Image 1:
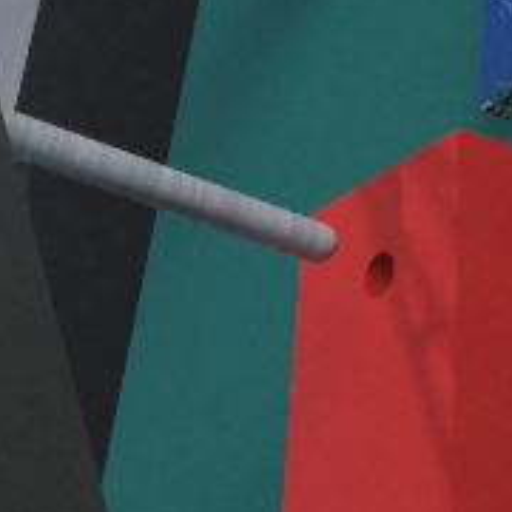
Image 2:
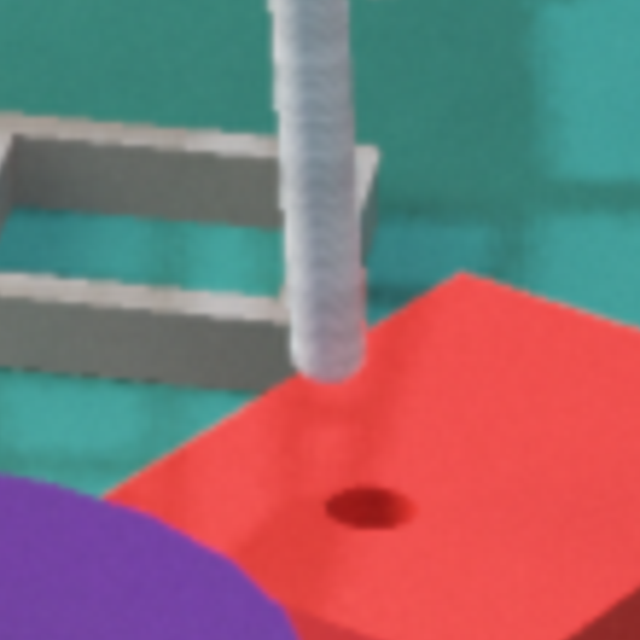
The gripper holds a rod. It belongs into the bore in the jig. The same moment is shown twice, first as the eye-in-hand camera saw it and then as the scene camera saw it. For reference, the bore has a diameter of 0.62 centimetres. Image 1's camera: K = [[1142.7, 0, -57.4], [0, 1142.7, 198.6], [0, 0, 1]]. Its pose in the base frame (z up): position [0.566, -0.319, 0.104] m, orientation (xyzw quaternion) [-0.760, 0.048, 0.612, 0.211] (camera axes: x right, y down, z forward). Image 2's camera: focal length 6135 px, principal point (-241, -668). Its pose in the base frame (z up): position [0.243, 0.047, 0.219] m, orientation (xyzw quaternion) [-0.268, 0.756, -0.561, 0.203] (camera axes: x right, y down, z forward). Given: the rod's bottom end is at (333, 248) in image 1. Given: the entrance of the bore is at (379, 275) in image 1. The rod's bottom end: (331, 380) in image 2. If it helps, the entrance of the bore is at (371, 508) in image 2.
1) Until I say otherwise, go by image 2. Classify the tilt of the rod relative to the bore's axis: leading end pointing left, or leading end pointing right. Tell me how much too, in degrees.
4° right
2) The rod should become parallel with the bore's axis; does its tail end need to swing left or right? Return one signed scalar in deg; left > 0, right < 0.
-4
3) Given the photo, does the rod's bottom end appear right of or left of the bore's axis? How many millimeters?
2.8 mm left
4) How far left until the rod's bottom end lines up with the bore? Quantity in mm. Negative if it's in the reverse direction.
-2.8
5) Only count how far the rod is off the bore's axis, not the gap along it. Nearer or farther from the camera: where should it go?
nearer
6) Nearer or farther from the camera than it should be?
farther
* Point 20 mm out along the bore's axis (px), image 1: (234, 234)
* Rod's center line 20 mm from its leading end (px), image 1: (188, 197)
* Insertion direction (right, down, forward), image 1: [0.95, 0.26, 0.16]
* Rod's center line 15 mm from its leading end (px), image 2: (319, 173)
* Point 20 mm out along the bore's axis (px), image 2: (377, 233)
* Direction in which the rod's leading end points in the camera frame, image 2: [0.08, 0.96, 0.28]
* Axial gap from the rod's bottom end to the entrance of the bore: 8.5 mm
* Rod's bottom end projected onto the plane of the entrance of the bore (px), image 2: (328, 495)
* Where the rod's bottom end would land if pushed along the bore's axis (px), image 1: (394, 266)
